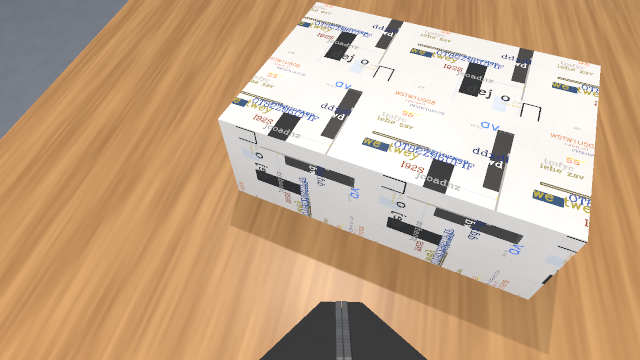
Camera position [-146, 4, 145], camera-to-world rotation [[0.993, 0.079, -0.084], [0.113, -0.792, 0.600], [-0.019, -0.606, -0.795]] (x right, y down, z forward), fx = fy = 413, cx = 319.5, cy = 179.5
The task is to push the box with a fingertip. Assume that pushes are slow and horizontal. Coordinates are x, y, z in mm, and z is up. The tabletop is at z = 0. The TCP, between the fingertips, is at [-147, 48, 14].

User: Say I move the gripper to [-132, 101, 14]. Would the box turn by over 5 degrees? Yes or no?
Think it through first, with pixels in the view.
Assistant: The push goes from [341, 320] to [388, 187].
In the view, it goes mostly up.
The center of mass is at [409, 131]. Projected to the push's height, it's at [406, 143].
The push's line passes through the center of mass.
Pushing up, through the center of mass, slides it with almost no turn.
Answer: No

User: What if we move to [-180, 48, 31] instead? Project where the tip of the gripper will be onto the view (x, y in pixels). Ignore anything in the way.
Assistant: [229, 289]

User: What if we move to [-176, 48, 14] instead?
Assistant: [251, 310]

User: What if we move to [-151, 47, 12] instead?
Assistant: [327, 324]

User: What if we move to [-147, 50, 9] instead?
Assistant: [341, 319]

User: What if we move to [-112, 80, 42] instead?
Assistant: [466, 195]
